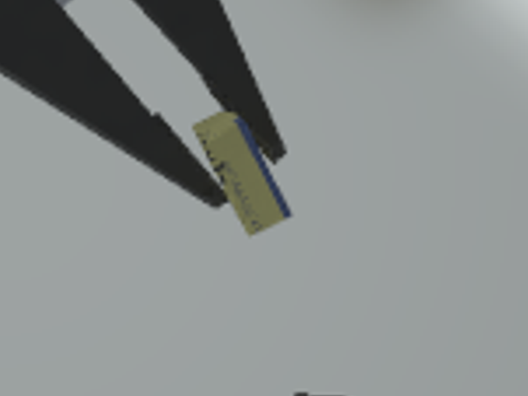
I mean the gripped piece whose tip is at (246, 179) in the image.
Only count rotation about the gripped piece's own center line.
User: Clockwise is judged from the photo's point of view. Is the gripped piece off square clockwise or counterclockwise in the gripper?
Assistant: clockwise
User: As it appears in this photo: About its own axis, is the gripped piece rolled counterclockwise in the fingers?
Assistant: no
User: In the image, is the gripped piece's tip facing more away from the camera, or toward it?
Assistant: toward
